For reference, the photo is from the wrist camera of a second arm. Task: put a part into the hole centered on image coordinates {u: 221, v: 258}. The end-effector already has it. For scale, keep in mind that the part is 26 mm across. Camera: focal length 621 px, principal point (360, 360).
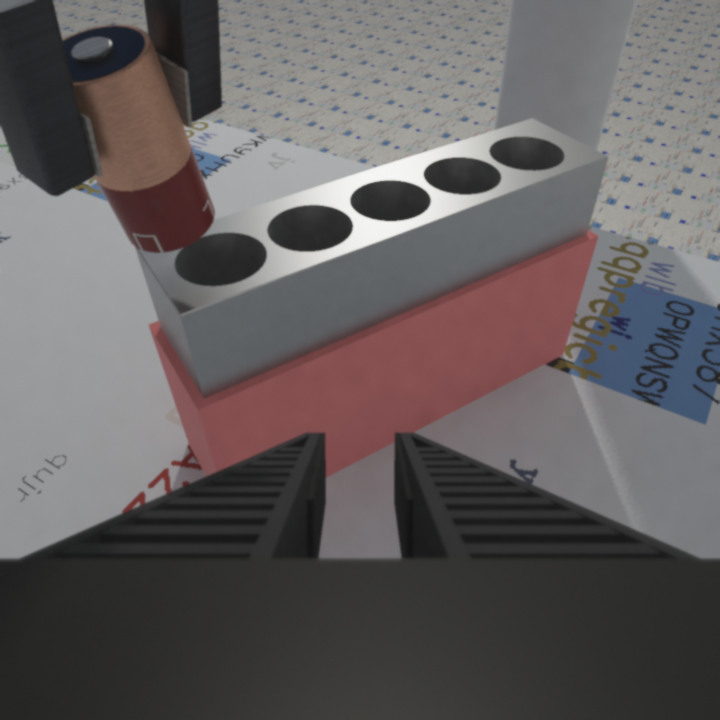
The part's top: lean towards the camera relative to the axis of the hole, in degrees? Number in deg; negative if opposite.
8
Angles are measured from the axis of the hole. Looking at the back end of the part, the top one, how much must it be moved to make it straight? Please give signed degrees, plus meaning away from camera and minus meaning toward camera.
+8°
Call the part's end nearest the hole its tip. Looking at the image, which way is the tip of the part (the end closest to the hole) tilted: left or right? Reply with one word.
right
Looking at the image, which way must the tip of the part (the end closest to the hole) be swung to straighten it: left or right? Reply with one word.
left
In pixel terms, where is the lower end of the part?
(171, 221)
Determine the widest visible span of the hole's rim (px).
93 px
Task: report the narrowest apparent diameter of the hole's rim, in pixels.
52 px
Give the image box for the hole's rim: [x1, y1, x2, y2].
[174, 232, 267, 286]
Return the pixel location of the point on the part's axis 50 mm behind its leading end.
(93, 52)
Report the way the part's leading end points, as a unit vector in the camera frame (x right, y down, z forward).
[0.10, 0.58, 0.81]
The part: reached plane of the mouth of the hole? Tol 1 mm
no
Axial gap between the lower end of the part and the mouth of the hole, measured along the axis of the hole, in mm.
14.0 mm
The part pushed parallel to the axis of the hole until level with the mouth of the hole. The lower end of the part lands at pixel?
(181, 261)
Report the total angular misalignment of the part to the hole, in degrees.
11°
